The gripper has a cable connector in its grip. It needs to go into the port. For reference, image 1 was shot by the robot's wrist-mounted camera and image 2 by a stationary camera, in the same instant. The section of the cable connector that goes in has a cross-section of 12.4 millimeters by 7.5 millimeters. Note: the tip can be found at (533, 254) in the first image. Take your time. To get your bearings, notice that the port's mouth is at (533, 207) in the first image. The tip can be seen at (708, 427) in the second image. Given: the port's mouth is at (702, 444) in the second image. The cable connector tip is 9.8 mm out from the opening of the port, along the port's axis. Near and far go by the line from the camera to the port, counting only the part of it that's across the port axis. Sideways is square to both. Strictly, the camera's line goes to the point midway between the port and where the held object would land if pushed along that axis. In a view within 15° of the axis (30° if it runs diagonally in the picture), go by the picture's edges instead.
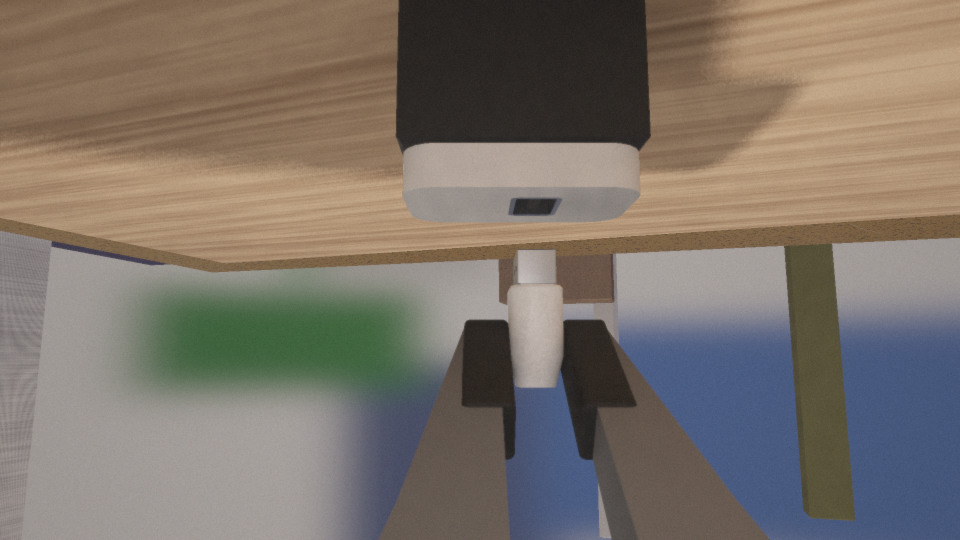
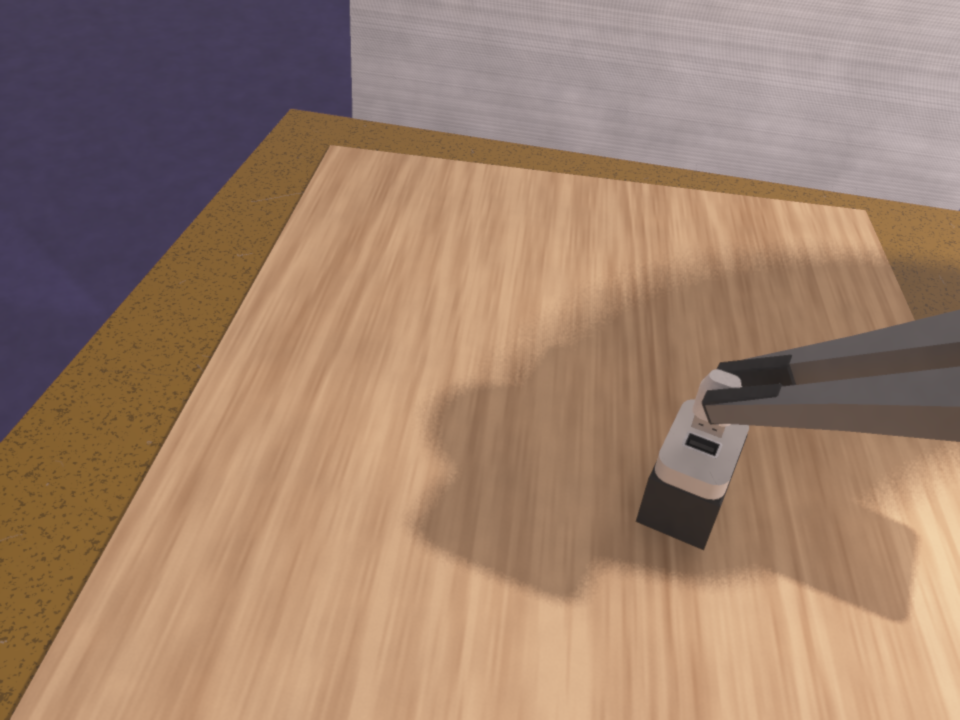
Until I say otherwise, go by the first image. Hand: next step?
It's lined up and straight, so push it straight in.
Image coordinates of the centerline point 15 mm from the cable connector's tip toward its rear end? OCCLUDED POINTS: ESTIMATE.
(534, 329)
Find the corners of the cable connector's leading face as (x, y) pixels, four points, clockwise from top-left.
(516, 248), (556, 248), (548, 259), (513, 259)
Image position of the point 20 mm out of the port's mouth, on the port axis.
(535, 304)
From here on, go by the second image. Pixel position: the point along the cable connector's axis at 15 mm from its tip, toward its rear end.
(717, 399)
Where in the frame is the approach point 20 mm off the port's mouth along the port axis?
(714, 408)
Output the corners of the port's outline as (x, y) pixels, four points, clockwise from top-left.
(689, 432), (720, 444), (715, 456), (684, 444)
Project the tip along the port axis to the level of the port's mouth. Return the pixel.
(702, 444)
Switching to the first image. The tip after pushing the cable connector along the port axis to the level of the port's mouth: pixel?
(533, 206)
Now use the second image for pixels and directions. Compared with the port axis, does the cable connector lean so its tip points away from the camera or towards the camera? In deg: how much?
0.0°
